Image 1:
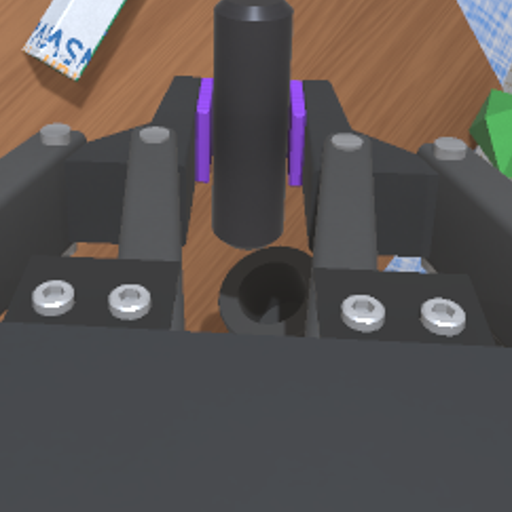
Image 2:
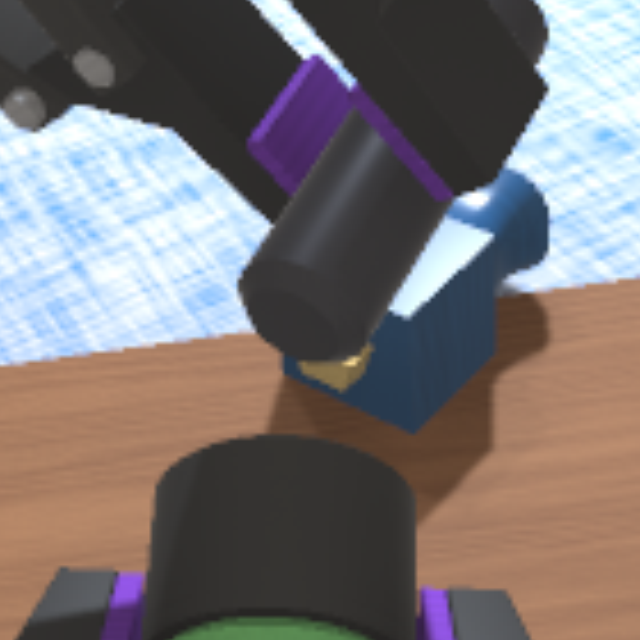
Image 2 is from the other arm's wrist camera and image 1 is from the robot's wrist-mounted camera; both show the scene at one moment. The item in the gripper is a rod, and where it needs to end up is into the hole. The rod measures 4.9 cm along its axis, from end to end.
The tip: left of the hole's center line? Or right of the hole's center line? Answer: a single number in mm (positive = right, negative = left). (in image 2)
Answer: 0
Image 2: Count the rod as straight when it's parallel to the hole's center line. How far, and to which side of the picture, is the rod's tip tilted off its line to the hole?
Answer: 25° to the left
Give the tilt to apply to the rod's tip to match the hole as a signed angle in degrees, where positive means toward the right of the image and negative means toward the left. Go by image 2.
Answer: +25°
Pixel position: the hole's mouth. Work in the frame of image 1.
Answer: [271, 292]
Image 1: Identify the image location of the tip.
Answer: [247, 235]
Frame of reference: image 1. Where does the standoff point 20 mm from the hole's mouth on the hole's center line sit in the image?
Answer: [247, 234]
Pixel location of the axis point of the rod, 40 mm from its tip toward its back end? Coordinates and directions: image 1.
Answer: [252, 43]
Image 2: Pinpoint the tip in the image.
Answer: [292, 326]
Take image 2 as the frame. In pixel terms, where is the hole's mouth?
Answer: [284, 503]
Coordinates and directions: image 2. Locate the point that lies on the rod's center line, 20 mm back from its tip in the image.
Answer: [381, 187]
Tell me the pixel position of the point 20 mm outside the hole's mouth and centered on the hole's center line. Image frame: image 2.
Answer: [293, 324]
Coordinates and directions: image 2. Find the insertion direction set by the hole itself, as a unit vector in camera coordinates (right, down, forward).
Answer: [-0.07, 0.84, -0.53]
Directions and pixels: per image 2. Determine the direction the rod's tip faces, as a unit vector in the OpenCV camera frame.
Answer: [-0.48, 0.74, -0.47]
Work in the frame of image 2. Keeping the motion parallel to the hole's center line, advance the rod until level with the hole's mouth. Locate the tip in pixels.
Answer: [283, 503]
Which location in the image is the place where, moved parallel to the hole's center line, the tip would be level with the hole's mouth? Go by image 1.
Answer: [271, 292]
